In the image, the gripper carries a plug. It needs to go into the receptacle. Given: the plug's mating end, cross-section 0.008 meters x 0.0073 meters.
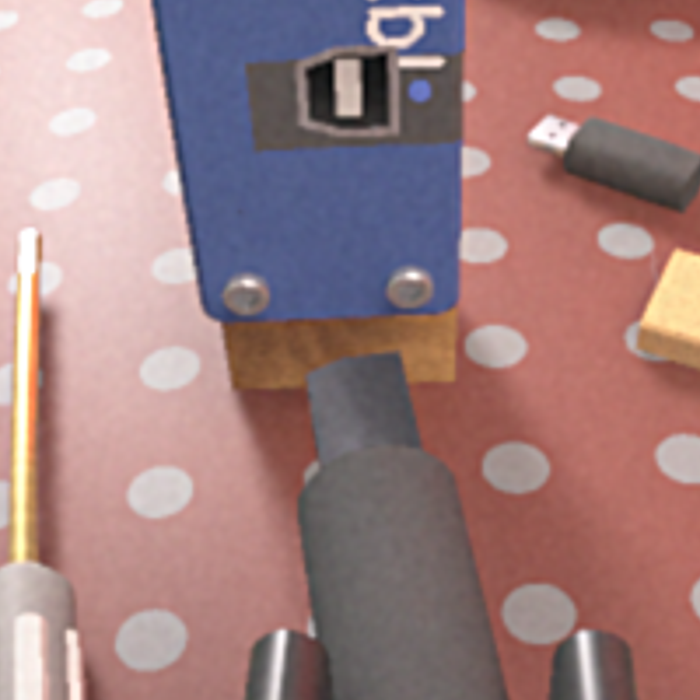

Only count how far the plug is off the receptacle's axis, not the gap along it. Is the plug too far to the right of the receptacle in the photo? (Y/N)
Y
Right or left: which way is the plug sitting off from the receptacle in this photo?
right
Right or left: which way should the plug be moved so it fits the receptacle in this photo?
left
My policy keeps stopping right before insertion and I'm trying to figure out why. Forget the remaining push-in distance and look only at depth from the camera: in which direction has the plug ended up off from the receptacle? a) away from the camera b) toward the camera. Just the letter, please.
a
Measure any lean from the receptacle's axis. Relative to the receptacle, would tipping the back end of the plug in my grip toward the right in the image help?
No
